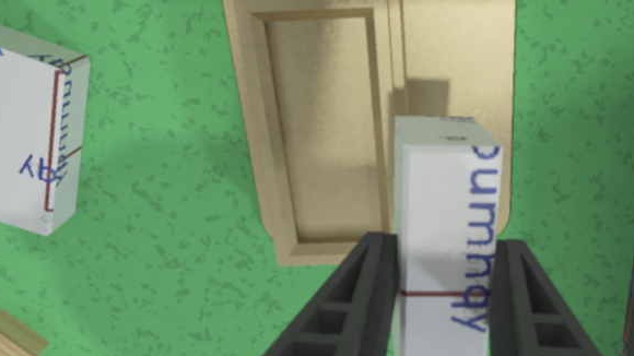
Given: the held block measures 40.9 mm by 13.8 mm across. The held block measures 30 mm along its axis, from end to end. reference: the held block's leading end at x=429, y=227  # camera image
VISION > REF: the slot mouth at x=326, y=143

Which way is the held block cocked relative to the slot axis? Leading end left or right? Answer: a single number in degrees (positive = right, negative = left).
-4
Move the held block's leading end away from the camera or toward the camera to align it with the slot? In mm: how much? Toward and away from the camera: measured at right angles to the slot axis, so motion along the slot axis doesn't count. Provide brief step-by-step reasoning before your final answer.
Leading end at x=429, y=227, slot at x=326, y=143
Gap along the axis ≈ 18.8 mm
Pushed straight in, it lands at x=430, y=191
Its miss has a component of 21.1 px away from the camera
Scale that way ≈ 4.6 px/mm
Offset = 21.1 / 4.6 = 4.6 mm
=> toward, 4.6 mm
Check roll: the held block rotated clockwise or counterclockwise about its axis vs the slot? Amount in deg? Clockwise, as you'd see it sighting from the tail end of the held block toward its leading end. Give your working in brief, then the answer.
Across its leading end, its midline runs from x=397, y=226 to x=461, y=227
Matched to the slot, that would run from x=397, y=229 to x=461, y=225
So it's rolled about 4° clockwise
=> clockwise, 4°
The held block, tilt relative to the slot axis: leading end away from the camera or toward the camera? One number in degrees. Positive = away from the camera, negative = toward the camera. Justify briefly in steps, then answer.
Leading end at x=429, y=227
20 mm back along its center line: x=440, y=263
If it were straight, that would be at x=428, y=276
The difference has a component of 15.0 px toward the camera
At about 5.52 px/mm, that's 15.0 / 5.52 = 2.7 mm
Its tail end leans asin(2.7 / 20) = 8° that way, so its leading end points away from the camera
=> 8
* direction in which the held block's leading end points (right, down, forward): [-0.08, -0.41, 0.91]
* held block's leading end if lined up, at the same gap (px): x=312, y=174
